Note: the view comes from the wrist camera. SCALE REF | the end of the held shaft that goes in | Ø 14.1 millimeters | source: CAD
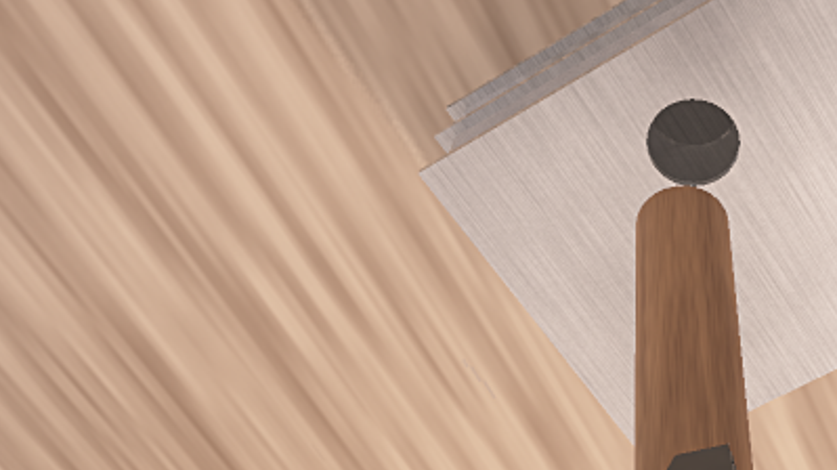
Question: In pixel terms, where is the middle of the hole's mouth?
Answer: (693, 143)
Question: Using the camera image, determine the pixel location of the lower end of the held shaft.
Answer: (682, 220)
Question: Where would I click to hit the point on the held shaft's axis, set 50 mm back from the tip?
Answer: (692, 438)
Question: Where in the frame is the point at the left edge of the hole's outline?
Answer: (646, 142)
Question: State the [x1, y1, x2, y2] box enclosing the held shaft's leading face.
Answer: [646, 189, 718, 251]
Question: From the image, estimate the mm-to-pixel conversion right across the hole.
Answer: 5.6
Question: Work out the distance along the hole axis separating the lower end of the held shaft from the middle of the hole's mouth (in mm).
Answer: 35.8 mm
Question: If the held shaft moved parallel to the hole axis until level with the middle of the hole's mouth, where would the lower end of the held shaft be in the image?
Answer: (684, 127)
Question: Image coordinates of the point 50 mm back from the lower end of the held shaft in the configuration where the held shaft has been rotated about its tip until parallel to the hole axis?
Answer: (676, 410)
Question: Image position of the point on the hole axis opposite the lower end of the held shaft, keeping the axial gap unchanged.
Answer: (692, 238)
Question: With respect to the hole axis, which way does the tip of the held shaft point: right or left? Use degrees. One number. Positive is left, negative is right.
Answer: 2
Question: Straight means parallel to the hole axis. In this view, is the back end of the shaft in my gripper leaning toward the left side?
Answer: No
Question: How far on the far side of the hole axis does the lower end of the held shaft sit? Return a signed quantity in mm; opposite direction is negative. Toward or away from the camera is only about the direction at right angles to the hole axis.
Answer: -2.9
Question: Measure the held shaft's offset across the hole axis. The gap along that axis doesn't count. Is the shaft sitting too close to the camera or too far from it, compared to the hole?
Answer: Too close
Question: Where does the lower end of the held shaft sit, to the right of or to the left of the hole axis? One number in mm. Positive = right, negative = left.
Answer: -1.5
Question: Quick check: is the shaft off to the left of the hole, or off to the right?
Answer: It's off to the left.
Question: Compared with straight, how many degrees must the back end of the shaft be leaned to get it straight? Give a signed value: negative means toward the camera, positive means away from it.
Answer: -5°
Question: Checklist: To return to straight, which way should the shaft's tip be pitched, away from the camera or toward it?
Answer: The tip should be pitched 5° away from the camera.
